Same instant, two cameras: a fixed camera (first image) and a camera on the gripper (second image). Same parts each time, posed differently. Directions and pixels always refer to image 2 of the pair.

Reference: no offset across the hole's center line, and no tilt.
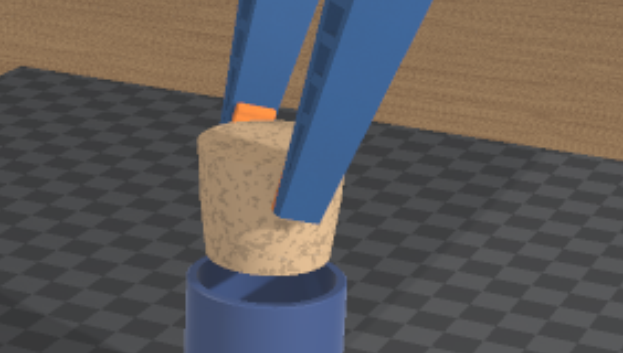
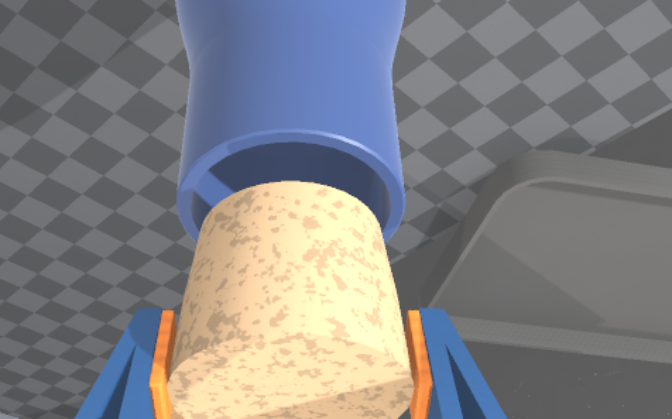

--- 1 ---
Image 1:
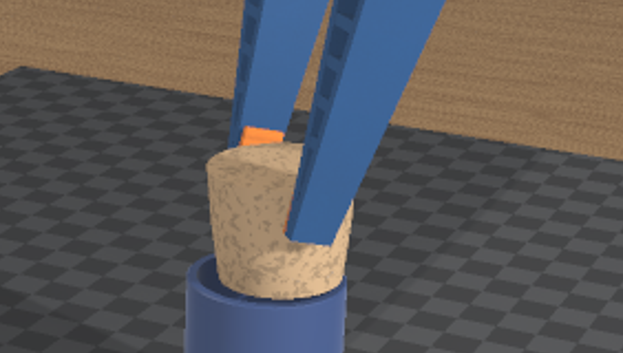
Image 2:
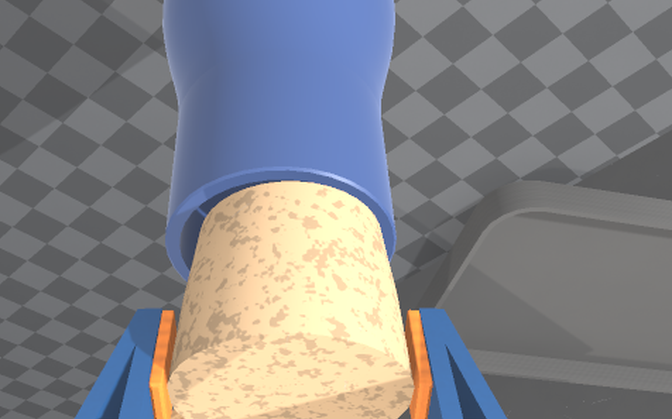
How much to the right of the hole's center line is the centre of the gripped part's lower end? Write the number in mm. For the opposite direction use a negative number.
+1.6
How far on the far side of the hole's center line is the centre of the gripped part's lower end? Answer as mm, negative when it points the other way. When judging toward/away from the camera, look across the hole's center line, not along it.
-2.9
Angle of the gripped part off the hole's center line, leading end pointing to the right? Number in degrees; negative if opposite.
+1
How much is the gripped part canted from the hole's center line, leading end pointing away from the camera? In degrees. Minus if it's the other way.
-2
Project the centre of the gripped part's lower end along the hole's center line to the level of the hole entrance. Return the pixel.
(290, 237)
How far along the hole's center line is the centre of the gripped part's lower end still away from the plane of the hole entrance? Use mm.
0.7 mm

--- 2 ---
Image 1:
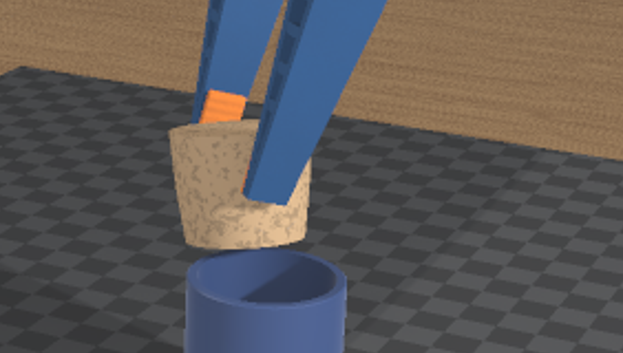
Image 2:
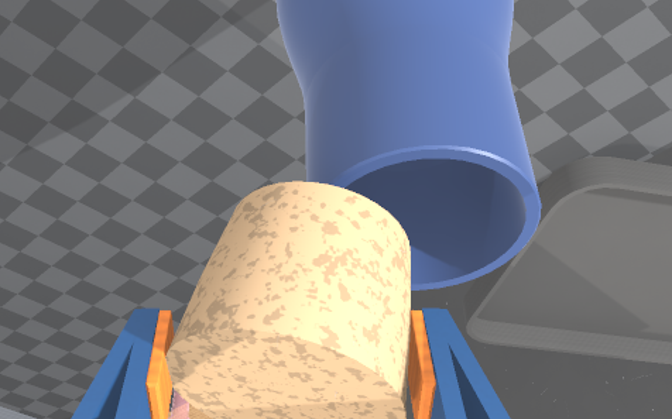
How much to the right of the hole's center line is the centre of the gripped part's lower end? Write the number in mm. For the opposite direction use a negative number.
-16.9
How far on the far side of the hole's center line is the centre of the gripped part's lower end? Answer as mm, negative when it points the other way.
-2.5
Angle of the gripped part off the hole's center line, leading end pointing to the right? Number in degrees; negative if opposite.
+12
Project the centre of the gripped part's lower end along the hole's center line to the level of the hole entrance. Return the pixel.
(319, 226)
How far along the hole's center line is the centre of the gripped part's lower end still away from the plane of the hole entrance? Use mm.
3.3 mm

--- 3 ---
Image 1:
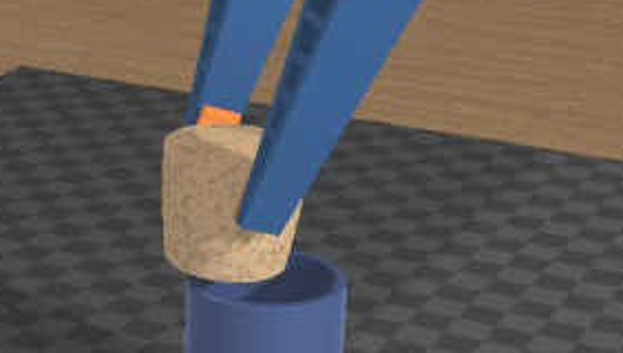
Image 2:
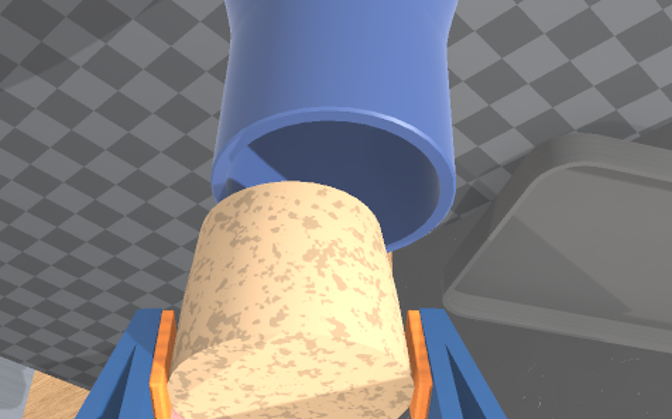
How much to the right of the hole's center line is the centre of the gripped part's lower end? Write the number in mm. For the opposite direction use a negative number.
-6.1
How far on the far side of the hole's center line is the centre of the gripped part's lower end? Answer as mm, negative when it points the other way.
+8.4
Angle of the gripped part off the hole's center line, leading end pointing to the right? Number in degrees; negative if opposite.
-3
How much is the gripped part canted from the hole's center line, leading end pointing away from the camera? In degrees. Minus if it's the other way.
+3
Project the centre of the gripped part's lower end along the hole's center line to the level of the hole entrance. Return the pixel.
(292, 223)
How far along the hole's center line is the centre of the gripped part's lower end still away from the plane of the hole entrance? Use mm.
3.6 mm

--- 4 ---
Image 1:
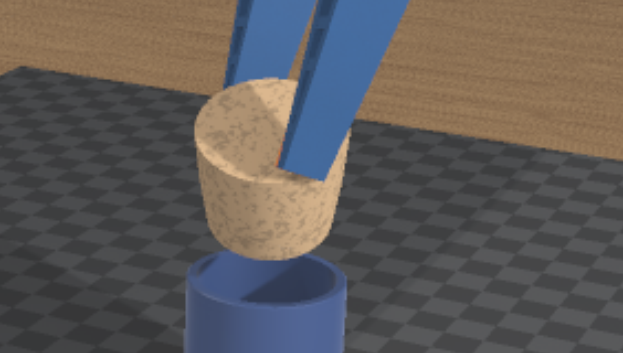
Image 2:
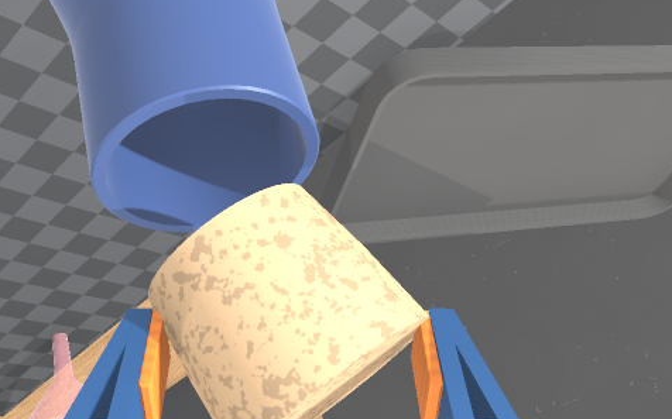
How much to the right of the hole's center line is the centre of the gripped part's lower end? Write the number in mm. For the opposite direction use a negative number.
+0.3
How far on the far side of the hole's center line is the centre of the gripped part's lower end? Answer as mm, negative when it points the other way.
0.0
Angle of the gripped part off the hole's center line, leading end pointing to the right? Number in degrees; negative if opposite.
-22
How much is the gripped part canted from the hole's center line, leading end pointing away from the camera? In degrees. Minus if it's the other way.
-12
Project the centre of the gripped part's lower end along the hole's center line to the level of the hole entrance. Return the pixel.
(210, 168)
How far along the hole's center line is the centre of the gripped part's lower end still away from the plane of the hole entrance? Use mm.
15.7 mm

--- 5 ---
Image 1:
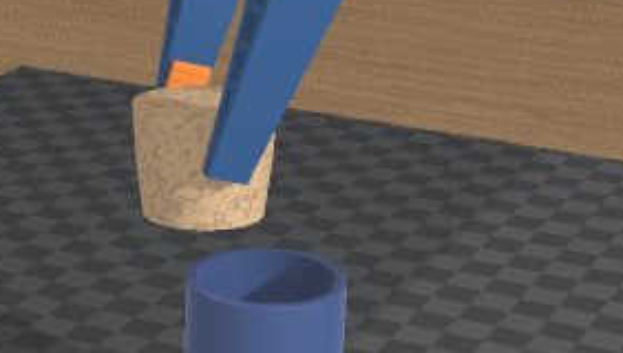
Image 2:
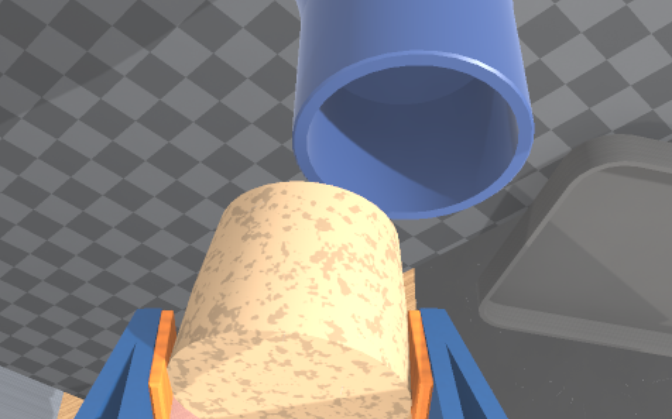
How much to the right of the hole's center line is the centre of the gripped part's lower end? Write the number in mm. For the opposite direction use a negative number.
-16.4
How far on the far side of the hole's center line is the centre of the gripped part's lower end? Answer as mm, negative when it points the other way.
+10.2
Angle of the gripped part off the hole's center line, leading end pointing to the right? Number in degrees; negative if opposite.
+4
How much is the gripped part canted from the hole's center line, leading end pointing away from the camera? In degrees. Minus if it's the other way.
0
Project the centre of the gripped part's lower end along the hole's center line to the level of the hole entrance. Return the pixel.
(311, 187)
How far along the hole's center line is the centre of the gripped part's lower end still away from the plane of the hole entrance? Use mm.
11.7 mm
